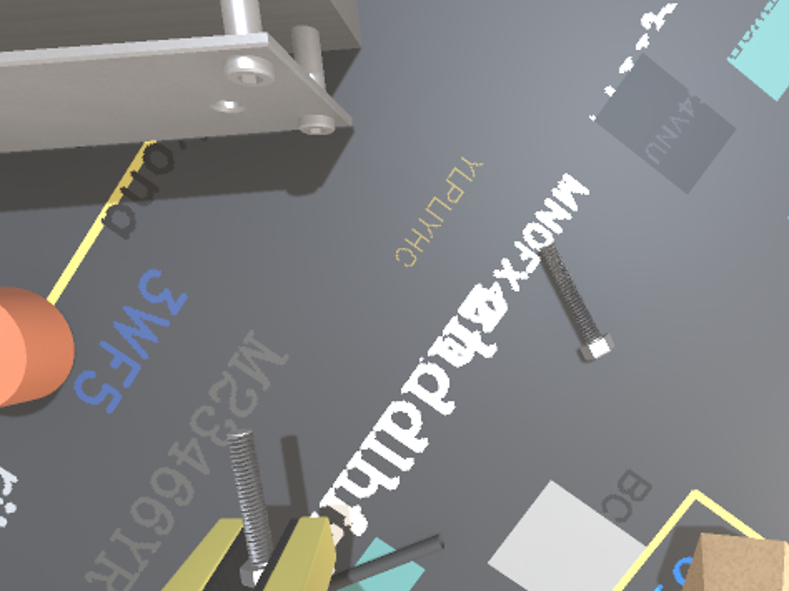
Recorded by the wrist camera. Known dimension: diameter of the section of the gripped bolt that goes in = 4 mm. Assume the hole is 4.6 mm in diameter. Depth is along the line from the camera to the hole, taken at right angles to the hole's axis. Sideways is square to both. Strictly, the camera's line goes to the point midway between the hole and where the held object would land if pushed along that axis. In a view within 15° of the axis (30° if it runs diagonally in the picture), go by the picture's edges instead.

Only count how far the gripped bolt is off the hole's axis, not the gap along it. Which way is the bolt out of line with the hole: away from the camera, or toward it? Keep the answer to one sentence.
It is out of line toward the camera.
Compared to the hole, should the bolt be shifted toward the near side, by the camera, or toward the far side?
Toward the far side, 12.9 mm.
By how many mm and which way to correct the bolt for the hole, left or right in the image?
5.7 mm right
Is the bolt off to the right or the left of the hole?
It's off to the left.
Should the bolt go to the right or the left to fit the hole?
It should go to the right.
